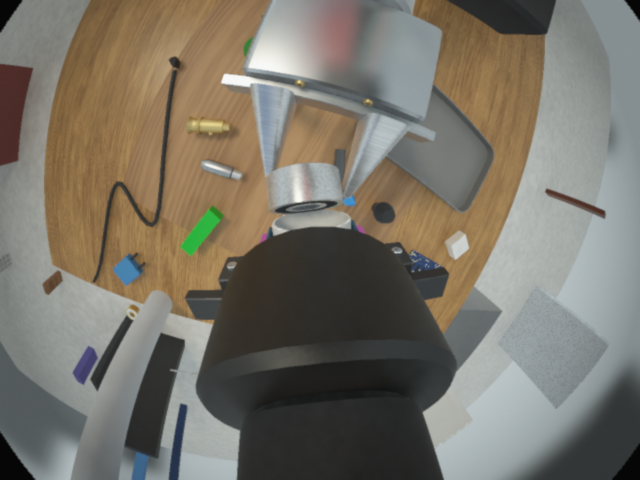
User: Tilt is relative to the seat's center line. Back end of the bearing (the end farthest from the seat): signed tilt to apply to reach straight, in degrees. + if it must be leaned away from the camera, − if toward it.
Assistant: -21°
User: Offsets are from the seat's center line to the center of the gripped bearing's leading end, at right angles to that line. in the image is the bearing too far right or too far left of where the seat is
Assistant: too far left
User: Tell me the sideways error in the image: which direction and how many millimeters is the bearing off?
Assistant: Left, 2.1 mm
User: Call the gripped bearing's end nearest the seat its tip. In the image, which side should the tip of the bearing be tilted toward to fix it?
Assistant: Left
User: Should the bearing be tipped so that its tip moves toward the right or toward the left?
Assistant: Its tip should move toward the left.
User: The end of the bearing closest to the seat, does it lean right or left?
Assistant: It leans right.
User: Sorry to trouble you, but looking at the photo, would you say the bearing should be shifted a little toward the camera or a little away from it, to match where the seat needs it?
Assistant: away
